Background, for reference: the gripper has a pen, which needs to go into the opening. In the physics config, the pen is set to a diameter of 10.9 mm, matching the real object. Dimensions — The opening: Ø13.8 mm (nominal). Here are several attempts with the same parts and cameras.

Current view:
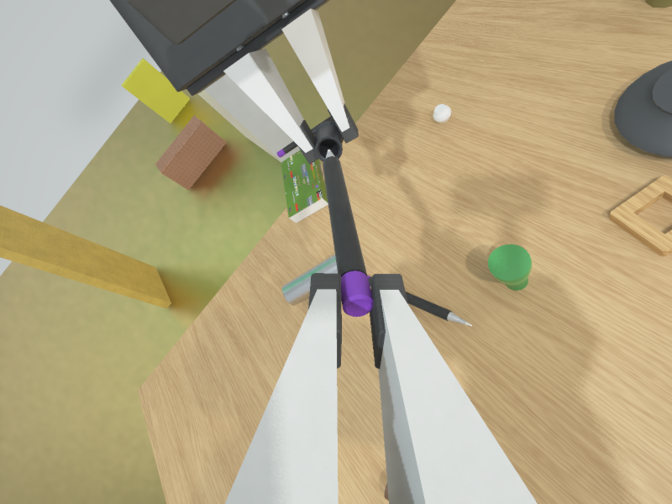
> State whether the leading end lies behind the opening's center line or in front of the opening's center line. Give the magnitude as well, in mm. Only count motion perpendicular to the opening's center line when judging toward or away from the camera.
In front, 4 mm

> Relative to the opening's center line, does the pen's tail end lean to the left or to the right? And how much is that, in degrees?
Right, 5°

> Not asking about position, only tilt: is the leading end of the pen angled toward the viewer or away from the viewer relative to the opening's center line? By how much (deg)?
0°
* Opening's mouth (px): (328, 149)
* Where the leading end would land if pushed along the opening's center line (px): (329, 144)

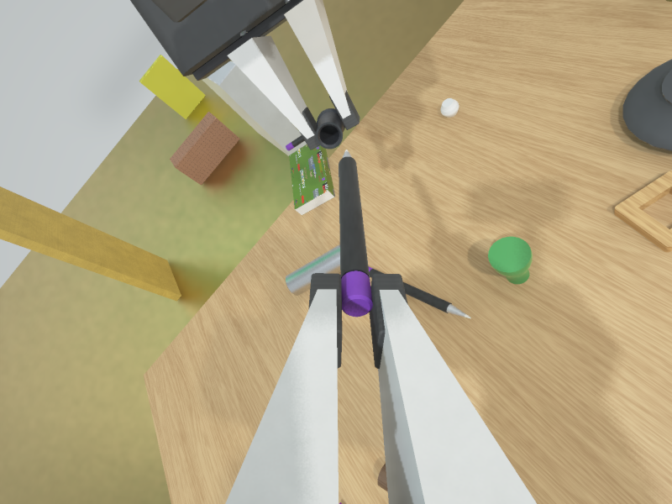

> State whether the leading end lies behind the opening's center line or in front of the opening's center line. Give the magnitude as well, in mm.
Behind, 2 mm

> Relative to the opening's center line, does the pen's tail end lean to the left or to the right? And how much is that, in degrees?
Right, 2°
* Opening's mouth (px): (329, 135)
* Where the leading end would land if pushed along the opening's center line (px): (346, 139)

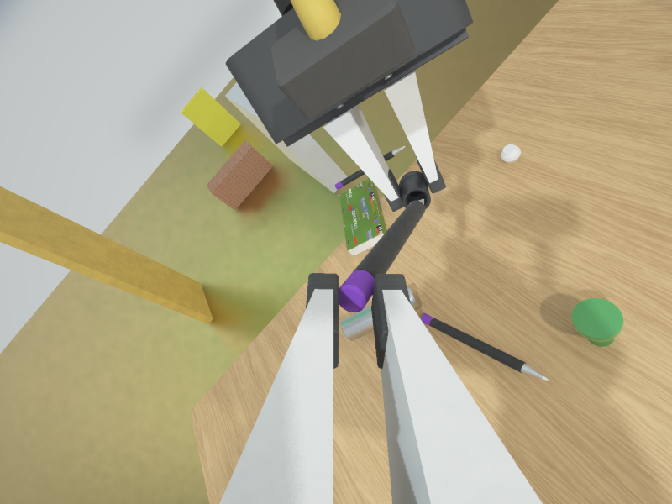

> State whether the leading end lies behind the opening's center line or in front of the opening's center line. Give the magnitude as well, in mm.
In front, 1 mm

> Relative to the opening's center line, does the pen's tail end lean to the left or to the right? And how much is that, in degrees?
Left, 13°

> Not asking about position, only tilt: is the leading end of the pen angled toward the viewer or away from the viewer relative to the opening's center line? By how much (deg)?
Away, 15°
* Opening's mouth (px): (416, 200)
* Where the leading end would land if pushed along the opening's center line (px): (422, 197)
